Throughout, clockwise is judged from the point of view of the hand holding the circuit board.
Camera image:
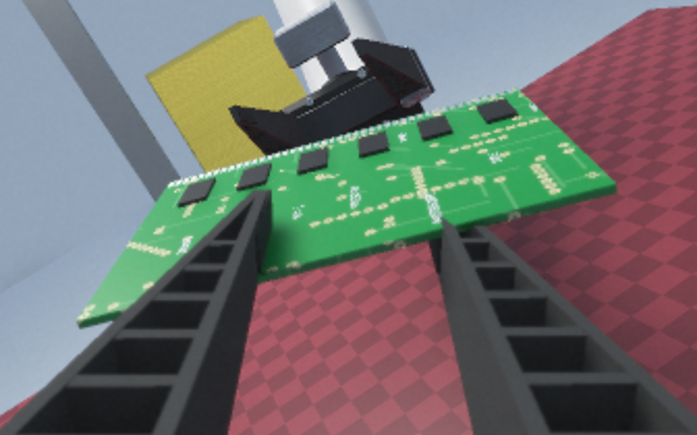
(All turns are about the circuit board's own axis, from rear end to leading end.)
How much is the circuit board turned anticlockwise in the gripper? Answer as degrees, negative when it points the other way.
+15
